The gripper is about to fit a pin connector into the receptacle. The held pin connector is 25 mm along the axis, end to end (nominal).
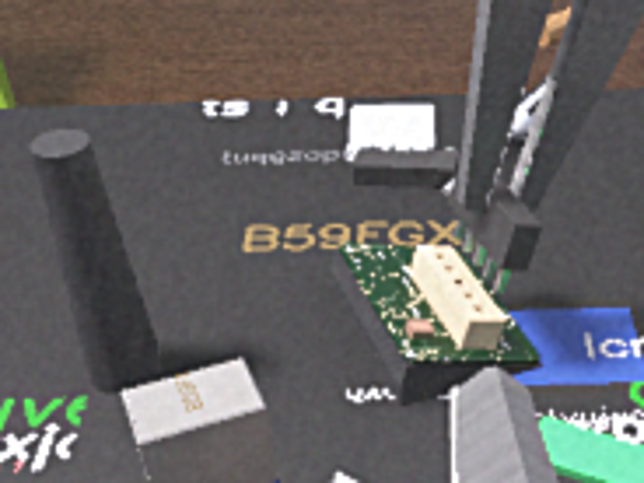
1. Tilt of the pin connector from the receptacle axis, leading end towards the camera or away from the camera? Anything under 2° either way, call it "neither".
neither
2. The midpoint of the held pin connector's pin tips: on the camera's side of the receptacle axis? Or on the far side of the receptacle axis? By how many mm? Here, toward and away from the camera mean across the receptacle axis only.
Can't tell exactly from this view: probably between 10.0 mm to the camera's side and 1.0 mm to the far side. I'd look again from closer, or from another side.
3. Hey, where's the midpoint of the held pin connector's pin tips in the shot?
(477, 263)
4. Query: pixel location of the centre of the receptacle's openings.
(460, 281)
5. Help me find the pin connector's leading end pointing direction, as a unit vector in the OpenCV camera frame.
[-0.25, 0.78, 0.57]
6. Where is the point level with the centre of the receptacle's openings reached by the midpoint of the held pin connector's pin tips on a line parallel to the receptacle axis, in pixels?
(468, 289)
